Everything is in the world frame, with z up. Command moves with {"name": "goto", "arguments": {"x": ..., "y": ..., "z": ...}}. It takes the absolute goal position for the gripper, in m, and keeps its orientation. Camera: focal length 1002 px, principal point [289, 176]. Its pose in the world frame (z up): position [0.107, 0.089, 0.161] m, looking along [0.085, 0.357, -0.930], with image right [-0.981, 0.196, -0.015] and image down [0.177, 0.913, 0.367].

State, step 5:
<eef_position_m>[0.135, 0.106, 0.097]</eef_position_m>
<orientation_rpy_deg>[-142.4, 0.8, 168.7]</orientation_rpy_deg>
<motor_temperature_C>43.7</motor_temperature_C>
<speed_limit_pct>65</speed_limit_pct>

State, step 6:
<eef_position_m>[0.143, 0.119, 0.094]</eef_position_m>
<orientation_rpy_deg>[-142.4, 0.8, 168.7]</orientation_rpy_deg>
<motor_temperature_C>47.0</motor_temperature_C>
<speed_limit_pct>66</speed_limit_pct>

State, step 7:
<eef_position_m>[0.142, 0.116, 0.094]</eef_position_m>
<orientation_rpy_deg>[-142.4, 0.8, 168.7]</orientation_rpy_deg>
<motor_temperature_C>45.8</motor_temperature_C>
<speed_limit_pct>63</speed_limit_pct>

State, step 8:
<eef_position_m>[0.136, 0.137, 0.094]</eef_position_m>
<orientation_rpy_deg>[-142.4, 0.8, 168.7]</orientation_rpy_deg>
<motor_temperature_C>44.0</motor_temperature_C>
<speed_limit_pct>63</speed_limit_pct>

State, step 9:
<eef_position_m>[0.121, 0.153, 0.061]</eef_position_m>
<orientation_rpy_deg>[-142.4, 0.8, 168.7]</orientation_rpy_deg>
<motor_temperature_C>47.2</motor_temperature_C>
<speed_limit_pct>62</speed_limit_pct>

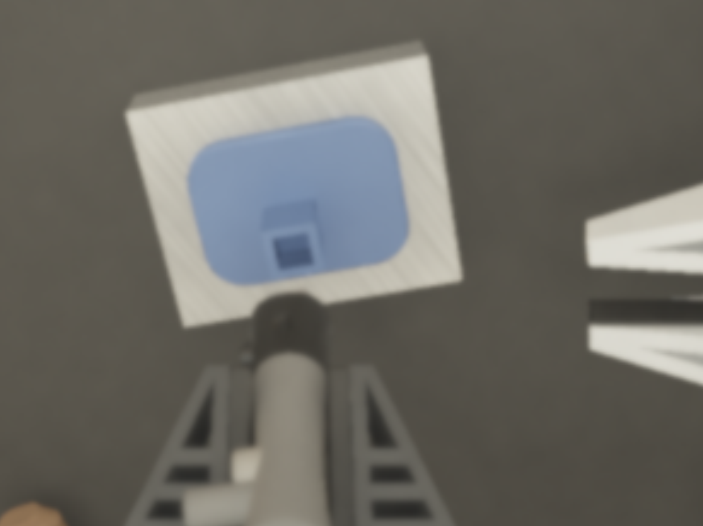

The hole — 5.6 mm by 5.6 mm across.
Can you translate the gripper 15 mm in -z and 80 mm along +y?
{"name": "goto", "arguments": {"x": 0.121, "y": 0.233, "z": 0.046}}

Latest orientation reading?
[-142.4, 0.8, 168.7]

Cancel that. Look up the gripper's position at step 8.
[0.136, 0.137, 0.094]

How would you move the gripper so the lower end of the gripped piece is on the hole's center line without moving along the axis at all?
{"name": "goto", "arguments": {"x": 0.121, "y": 0.153, "z": 0.061}}
